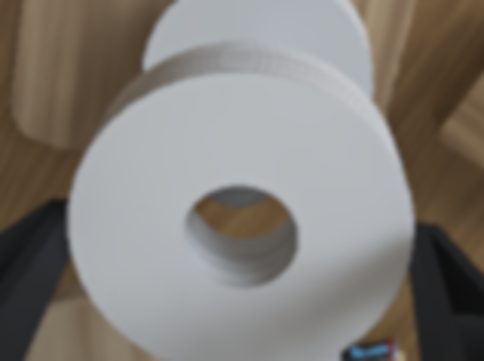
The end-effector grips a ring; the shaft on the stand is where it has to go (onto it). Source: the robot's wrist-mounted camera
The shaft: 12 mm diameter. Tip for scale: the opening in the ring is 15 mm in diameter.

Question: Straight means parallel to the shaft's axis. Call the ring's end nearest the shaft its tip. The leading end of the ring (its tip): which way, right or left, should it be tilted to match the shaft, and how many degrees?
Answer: Right, 3°
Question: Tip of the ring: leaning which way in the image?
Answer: Left
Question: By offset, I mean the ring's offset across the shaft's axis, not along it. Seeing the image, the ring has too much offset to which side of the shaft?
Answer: The right
